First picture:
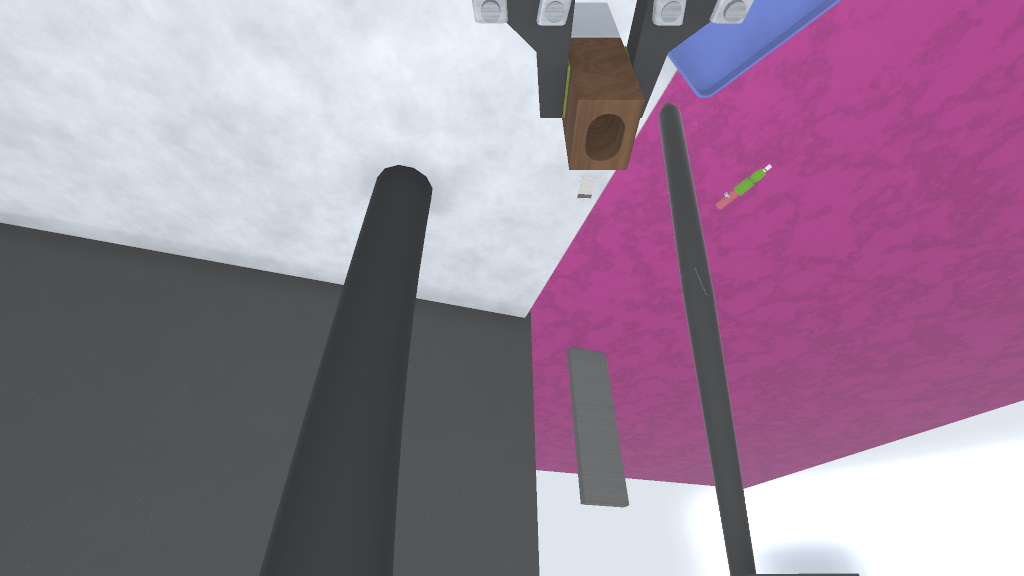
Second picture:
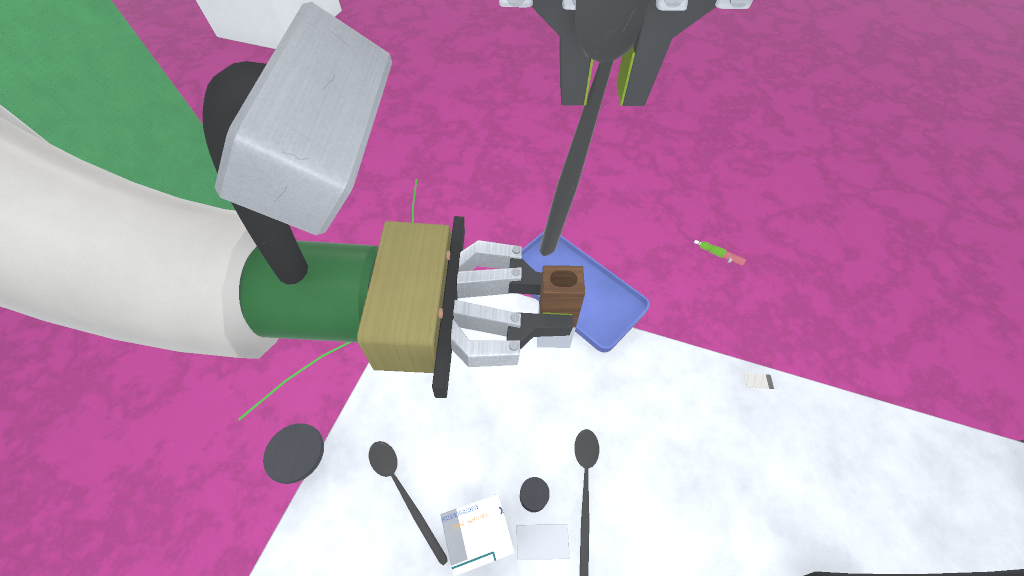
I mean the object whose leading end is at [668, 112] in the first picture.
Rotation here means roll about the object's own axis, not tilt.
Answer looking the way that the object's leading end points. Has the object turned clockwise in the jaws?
no

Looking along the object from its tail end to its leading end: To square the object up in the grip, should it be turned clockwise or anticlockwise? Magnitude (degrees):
clockwise, 23 degrees
